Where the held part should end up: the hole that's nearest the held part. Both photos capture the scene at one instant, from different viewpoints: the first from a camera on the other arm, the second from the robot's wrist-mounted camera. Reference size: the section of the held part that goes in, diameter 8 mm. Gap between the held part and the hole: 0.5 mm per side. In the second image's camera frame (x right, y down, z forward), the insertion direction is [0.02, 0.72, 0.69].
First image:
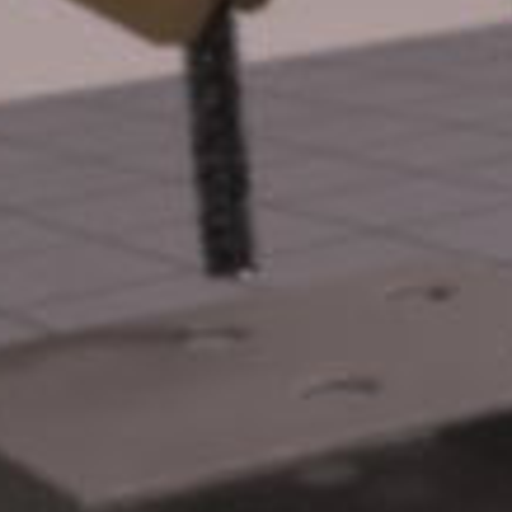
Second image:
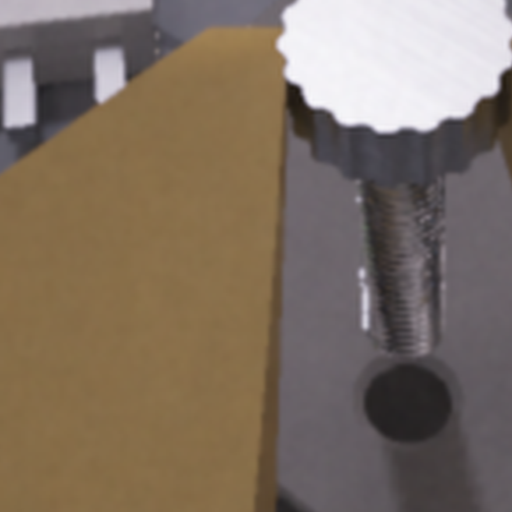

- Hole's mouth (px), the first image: (211, 334)
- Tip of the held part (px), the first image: (231, 274)
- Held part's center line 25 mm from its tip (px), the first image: (212, 67)
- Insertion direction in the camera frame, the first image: [0.06, 0.90, 0.44]
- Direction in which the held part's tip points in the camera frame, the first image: [0.07, 0.91, 0.41]
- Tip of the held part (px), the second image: (405, 326)
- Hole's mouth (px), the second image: (408, 398)
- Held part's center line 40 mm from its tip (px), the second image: (397, 70)
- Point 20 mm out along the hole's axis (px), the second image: (411, 286)
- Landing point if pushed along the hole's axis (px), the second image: (404, 368)
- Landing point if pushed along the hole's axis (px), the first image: (236, 334)
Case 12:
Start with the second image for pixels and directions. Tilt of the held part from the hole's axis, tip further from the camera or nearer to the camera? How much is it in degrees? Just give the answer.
Further, 1 deg
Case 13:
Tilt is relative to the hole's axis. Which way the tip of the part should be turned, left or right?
It should be turned to the left.
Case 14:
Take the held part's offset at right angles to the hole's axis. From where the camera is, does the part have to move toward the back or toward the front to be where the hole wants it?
front
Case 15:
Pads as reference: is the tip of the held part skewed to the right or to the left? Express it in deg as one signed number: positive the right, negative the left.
3
